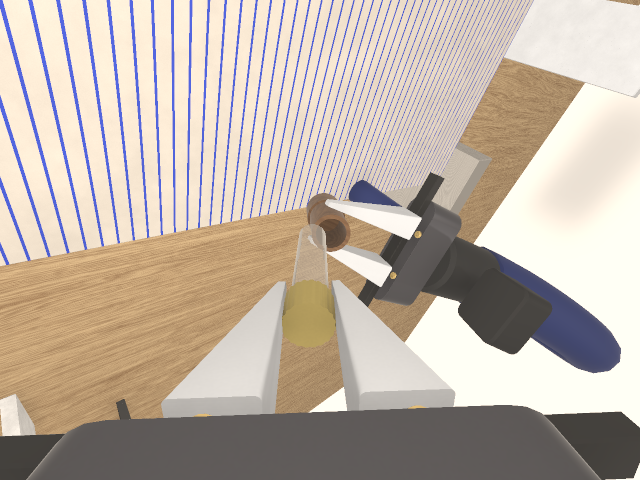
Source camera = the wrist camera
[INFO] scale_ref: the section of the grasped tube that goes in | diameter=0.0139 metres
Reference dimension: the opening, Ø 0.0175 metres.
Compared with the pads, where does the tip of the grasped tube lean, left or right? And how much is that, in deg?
Right, 2 deg
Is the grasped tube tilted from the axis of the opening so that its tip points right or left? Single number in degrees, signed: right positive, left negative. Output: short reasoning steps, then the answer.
Tip at (312, 235)
50 mm back along its center line: (310, 286)
If it were straight, that would be at (318, 277)
The difference has a component of 10.0 px left
At about 2.64 px/mm, that's 10.0 / 2.64 = 3.8 mm
Its rear end leans asin(3.8 / 50) = 4° that way, so its tip points right
=> 4
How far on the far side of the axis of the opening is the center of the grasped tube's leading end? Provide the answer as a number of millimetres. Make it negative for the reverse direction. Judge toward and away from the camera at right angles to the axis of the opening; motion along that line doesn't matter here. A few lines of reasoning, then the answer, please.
Tip at (312, 235), opening at (331, 233)
Gap along the axis ≈ 12.2 mm
Pushed straight in, it lands at (311, 229)
Its miss has a component of 8.9 px toward the camera
Scale that way ≈ 1.68 px/mm
Offset = 8.9 / 1.68 = 5.3 mm
=> -5.3
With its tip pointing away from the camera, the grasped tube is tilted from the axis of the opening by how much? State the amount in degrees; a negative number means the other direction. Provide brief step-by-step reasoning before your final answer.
Tip at (312, 235)
50 mm back along its center line: (310, 286)
If it were straight, that would be at (318, 277)
The difference has a component of 7.5 px away from the camera
At about 2.39 px/mm, that's 7.5 / 2.39 = 3.1 mm
Its rear end leans asin(3.1 / 50) = 4° that way, so its tip points toward the camera
=> -4
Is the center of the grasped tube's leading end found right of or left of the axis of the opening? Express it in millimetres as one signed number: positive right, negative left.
-10.3
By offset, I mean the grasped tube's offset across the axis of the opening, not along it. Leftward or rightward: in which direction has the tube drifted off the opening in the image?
Leftward
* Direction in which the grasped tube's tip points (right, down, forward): [0.00, -0.40, 0.92]
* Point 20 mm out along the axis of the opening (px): (335, 245)
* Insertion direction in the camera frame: [-0.06, -0.32, 0.94]
